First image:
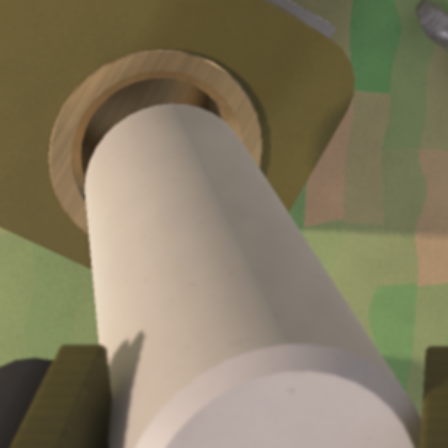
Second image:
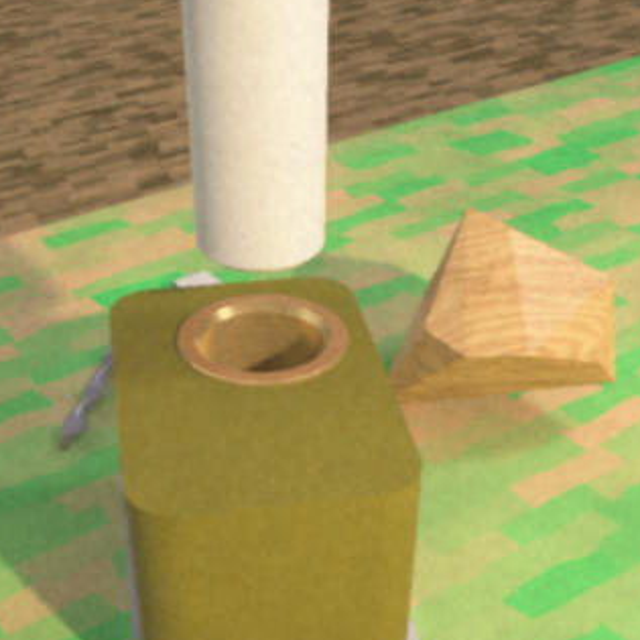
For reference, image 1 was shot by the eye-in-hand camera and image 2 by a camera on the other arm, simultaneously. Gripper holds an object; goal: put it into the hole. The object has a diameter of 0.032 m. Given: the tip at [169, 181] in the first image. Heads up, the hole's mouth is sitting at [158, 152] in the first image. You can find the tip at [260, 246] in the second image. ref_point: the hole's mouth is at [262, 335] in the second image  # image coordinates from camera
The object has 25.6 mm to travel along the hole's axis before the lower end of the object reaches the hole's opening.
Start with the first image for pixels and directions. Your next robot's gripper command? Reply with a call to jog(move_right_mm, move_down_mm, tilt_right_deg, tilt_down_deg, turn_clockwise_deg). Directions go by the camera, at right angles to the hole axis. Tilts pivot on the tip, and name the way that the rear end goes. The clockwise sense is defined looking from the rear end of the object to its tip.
jog(0.0, 0.1, 0, 0, 0)
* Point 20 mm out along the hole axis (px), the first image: [166, 175]
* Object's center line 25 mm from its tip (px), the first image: [181, 215]
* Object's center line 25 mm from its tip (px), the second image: [258, 149]
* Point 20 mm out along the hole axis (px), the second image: [261, 266]
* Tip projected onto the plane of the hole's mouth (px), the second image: [262, 335]
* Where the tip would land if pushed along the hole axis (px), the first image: [158, 152]

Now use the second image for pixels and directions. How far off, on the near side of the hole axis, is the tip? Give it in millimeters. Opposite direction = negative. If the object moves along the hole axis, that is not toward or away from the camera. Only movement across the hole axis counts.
0.0
